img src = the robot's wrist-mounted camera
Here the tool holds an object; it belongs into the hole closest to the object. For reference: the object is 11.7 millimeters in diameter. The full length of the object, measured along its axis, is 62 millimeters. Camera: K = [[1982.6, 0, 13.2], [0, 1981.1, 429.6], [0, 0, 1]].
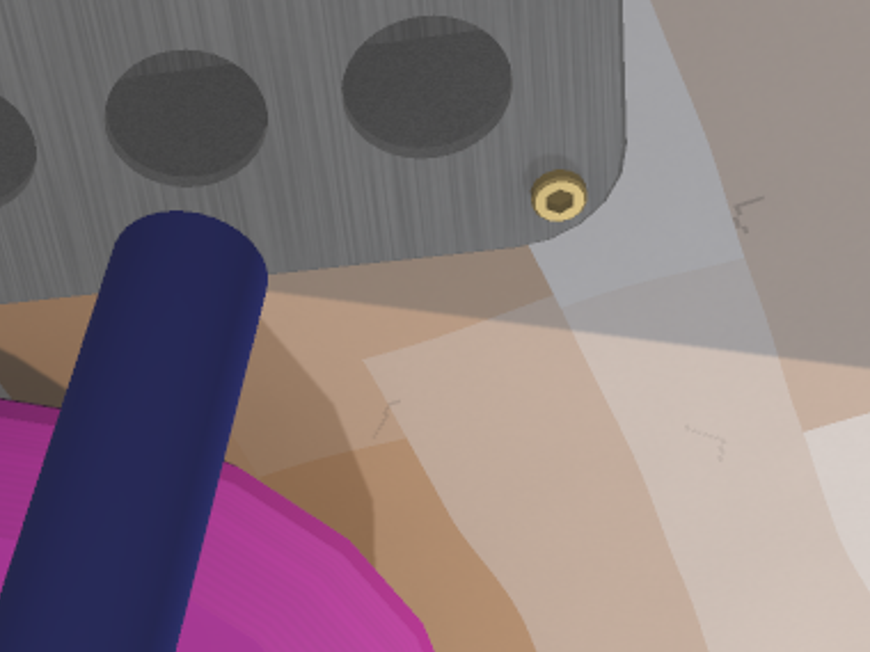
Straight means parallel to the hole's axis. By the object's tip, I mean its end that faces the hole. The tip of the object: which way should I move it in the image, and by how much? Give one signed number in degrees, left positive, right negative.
8°

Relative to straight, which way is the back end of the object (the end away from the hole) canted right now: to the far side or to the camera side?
Far side

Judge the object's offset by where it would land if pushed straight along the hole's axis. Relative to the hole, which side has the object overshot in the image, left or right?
Right

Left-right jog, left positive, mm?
1.3 mm

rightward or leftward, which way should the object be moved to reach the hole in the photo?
leftward
